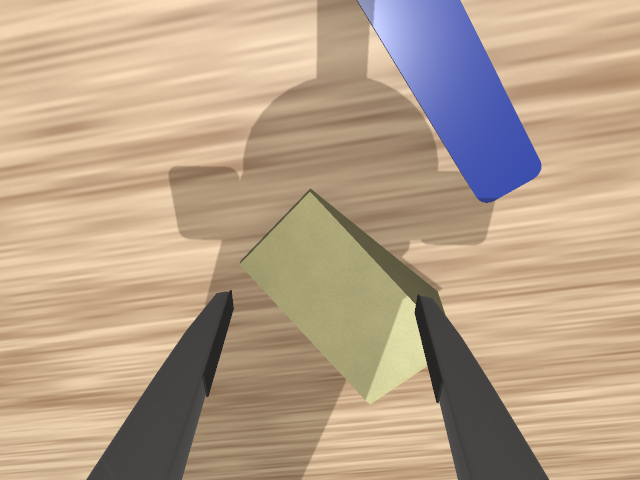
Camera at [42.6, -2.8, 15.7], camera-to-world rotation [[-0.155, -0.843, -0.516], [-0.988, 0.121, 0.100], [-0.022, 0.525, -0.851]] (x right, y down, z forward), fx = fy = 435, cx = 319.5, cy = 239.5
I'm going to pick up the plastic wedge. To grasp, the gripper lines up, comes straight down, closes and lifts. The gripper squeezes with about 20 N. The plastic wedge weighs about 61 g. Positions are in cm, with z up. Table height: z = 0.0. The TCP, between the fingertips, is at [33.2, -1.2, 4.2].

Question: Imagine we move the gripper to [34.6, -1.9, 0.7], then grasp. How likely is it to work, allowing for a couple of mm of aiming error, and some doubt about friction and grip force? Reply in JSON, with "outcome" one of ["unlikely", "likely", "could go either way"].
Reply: {"outcome": "unlikely"}
